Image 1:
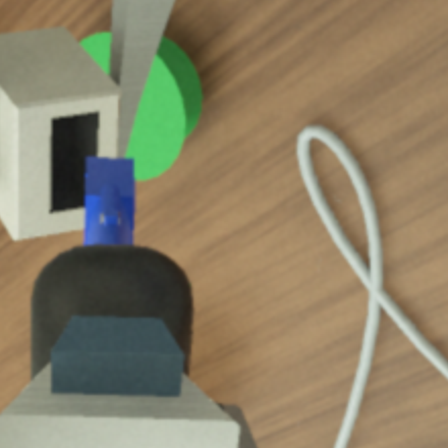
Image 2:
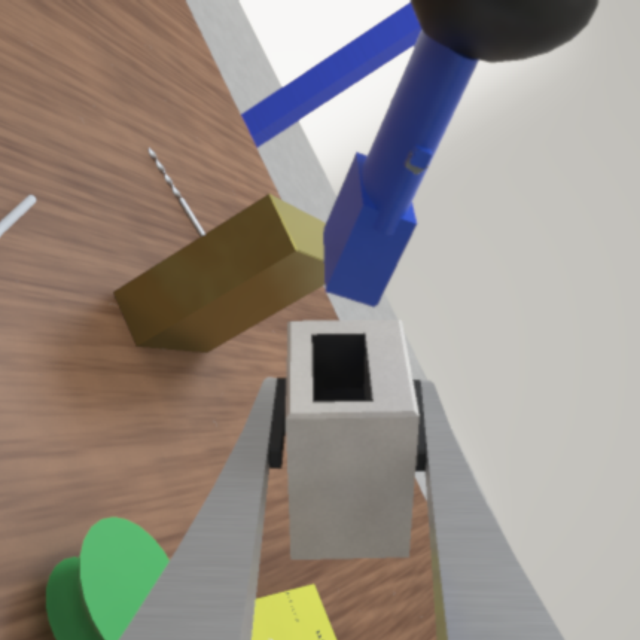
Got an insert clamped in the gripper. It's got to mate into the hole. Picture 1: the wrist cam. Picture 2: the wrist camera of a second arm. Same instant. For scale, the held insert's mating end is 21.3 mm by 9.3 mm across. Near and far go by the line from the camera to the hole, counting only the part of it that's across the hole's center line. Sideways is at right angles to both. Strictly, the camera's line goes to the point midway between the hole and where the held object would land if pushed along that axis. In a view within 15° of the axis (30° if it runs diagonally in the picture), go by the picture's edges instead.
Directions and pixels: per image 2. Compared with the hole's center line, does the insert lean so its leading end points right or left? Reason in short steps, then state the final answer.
Leading end at (347, 269)
30 mm back along its center line: (417, 114)
If it were straight, that would be at (349, 100)
The difference has a component of 68.6 px right
At about 6.35 px/mm, that's 68.6 / 6.35 = 10.8 mm
Its rear end leans asin(10.8 / 30) = 21° that way, so its leading end points left
So: Left
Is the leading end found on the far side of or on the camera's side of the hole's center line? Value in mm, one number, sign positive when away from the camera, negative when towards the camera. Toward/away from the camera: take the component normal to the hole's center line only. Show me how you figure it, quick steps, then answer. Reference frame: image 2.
Image 2: leading end at (347, 269), hole at (340, 365)
Image 1: leading end at (108, 203), hole at (74, 163)
Let g be the gap along the axis, d the offset away from image 2's camera, and s the offset to the right in image 2
s ≈ 1.1 mm
In image 2 it looks 17.0 mm out along the axis: 0.82 g + 0.57 d = 17.0
In image 1 it looks 0.7 mm across the axis (right is positive): -0.59 d - 0.81 s = 0.7
Solving: g = 22.6 mm, d = -2.7 mm
So: -2.7
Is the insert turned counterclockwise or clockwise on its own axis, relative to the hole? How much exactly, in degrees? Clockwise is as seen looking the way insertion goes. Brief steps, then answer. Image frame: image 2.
Across its leading end, its midline runs from (324, 261) to (370, 276)
Matched to the hole, that would run from (324, 261) to (370, 276)
So it's rolled about 0°
So: 0°
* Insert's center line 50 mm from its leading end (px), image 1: (109, 346)
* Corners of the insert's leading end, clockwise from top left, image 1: (87, 156), (132, 157), (127, 247), (84, 246)
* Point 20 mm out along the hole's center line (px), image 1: (107, 208)
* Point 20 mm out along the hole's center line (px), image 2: (341, 274)
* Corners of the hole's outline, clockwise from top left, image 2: (311, 333), (365, 332), (373, 401), (312, 402)
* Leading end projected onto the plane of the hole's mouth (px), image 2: (346, 373)
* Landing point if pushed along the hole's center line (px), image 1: (70, 152)
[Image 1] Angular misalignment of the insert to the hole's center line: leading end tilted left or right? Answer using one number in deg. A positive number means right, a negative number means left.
17
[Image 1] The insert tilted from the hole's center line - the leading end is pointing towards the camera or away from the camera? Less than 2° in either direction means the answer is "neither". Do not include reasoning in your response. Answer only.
Away
